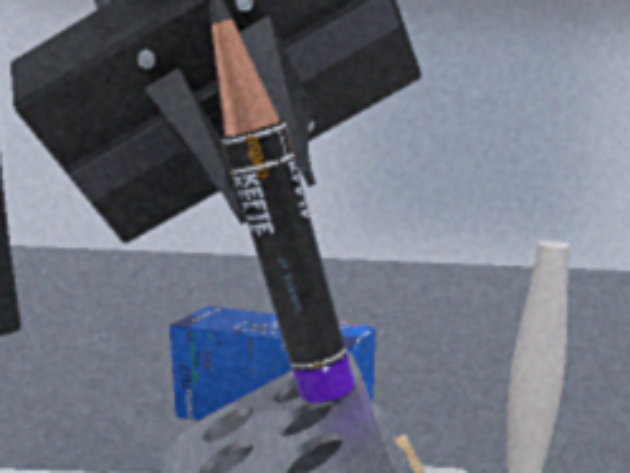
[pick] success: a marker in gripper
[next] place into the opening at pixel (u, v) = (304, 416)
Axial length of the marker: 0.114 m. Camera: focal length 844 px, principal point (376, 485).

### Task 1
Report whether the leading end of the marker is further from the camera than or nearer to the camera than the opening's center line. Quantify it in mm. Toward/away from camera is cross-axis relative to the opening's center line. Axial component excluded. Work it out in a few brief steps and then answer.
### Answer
Leading end at (328, 392), opening at (304, 416)
Gap along the axis ≈ 2.0 mm
Pushed straight in, it lands at (331, 397)
Its miss has a component of 3.4 px further from the camera
Scale that way ≈ 1.13 px/mm
Offset = 3.4 / 1.13 = 3.0 mm
Answer: 3.0 mm further

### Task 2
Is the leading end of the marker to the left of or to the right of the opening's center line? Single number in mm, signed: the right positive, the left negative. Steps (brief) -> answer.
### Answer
Leading end at (328, 392), opening at (304, 416)
Gap along the axis ≈ 2.0 mm
Pushed straight in, it lands at (331, 397)
Its miss has a component of 32.7 px to the right
Scale that way ≈ 3.16 px/mm
Offset = 32.7 / 3.16 = 10.3 mm
Answer: +10.3

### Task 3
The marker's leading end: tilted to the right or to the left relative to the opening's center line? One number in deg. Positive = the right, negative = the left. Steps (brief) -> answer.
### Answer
Leading end at (328, 392)
50 mm back along its center line: (283, 235)
If it were straight, that would be at (247, 251)
The difference has a component of 39.1 px to the right
At about 3.45 px/mm, that's 39.1 / 3.45 = 11.3 mm
Its back end leans asin(11.3 / 50) = 13° that way, so its leading end points to the left
Answer: -13
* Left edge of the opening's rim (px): (277, 432)
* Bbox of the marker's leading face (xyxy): [304, 381, 352, 403]
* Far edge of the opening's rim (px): (299, 406)
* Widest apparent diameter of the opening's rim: 64 px
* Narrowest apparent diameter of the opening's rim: 23 px
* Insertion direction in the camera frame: [0.45, 0.77, 0.46]
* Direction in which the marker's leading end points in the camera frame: [0.23, 0.85, 0.47]
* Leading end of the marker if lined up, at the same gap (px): (301, 411)
